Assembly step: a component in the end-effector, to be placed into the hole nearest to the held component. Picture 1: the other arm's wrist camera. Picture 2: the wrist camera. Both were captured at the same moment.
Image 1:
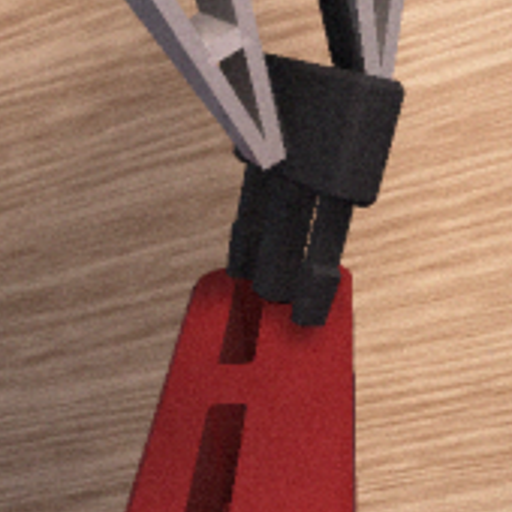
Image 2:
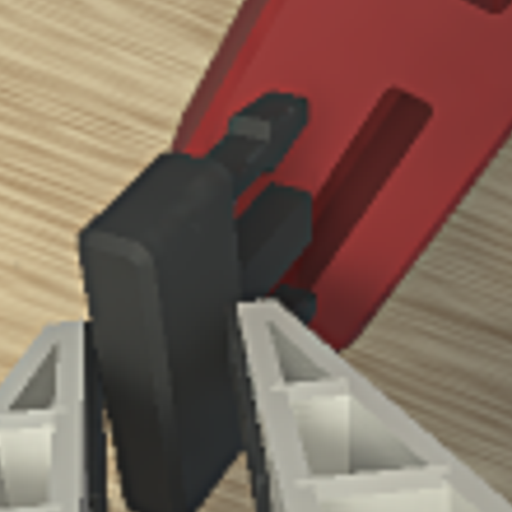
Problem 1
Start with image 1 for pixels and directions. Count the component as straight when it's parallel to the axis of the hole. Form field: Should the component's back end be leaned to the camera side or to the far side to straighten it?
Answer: The back end should be leaned 11° to the camera side.
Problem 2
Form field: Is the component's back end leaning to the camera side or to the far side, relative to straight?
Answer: The back end leans 11° to the far side.
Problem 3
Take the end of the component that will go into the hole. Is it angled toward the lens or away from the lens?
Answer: Toward the lens
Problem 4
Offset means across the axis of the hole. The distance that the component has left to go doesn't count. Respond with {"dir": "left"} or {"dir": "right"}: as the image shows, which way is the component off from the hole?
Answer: {"dir": "right"}
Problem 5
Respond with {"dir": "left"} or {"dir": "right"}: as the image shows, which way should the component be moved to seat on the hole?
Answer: {"dir": "left"}
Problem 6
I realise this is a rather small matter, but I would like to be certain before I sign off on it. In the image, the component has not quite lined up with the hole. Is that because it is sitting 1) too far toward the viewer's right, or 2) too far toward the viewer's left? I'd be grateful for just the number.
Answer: 1
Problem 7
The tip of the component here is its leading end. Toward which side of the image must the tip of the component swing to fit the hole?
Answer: Right
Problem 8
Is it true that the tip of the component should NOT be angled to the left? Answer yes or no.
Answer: yes
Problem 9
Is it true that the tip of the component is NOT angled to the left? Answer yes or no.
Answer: no
